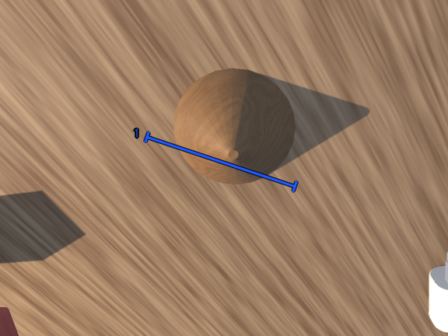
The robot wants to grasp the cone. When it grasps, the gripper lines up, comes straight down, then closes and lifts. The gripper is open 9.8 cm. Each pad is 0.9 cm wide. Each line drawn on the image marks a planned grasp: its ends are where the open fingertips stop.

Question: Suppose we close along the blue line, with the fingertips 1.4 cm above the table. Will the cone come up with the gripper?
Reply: No.
